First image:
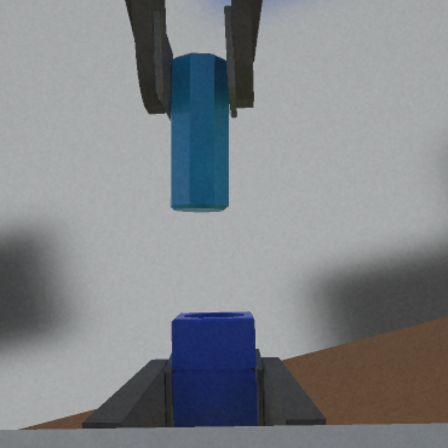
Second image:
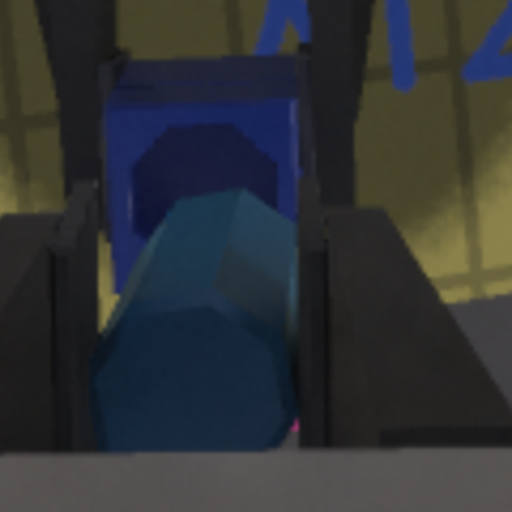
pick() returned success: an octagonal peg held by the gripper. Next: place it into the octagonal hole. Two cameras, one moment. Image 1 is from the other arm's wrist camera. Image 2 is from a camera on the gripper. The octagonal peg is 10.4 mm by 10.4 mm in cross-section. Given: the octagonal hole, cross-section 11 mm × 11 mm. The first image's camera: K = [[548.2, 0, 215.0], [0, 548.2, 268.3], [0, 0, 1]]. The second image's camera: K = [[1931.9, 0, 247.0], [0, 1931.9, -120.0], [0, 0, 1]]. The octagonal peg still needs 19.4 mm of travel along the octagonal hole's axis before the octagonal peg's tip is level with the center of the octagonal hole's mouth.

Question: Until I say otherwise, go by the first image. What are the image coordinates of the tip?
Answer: [199, 210]
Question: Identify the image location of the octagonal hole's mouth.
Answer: [214, 315]
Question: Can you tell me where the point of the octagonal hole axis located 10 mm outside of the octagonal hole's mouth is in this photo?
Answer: [212, 260]
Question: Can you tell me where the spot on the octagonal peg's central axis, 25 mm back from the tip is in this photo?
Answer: [199, 74]
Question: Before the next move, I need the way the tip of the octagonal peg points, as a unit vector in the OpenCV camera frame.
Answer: [0.00, 1.00, 0.02]
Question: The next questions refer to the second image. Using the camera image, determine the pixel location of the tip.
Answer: [225, 270]
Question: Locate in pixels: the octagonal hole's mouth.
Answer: [203, 198]
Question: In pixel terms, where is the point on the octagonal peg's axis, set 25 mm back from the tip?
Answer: [193, 386]
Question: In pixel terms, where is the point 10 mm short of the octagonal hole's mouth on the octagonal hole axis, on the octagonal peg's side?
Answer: [196, 229]
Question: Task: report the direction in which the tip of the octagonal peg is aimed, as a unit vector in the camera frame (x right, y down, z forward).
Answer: [0.06, -0.04, 1.00]
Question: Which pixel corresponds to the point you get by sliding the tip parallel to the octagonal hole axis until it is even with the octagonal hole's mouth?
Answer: [235, 203]
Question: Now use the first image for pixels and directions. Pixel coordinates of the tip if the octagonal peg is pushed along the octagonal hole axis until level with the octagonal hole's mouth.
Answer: [201, 315]
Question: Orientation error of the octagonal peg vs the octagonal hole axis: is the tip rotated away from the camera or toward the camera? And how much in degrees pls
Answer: away, 1.3°
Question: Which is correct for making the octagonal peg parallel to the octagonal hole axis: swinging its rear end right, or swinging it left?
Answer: left
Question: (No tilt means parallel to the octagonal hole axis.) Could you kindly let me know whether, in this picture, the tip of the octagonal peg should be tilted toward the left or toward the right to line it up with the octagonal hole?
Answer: The tip should be tilted toward the right.
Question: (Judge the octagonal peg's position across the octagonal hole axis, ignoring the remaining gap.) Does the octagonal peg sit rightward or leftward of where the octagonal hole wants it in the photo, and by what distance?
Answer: Leftward, 2.3 mm
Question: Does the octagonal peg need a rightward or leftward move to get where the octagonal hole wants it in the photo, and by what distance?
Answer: Rightward, 2.3 mm
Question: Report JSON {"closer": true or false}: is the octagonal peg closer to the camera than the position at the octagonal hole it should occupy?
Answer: {"closer": false}
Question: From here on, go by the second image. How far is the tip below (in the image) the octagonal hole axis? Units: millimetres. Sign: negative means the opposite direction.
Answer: 0.4
